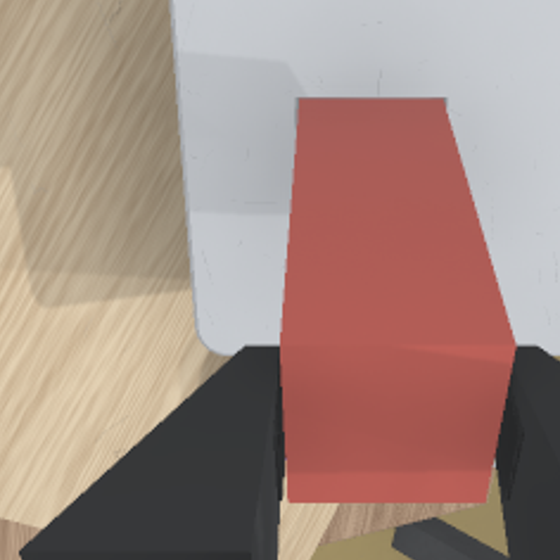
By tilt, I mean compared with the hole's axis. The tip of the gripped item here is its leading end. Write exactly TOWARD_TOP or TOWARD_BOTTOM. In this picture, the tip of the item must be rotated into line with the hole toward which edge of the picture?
TOWARD_BOTTOM
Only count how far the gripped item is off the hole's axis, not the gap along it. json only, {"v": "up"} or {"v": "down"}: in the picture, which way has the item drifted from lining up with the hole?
{"v": "up"}
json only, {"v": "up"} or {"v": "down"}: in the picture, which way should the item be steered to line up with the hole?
{"v": "down"}
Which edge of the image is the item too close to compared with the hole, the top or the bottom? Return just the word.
top
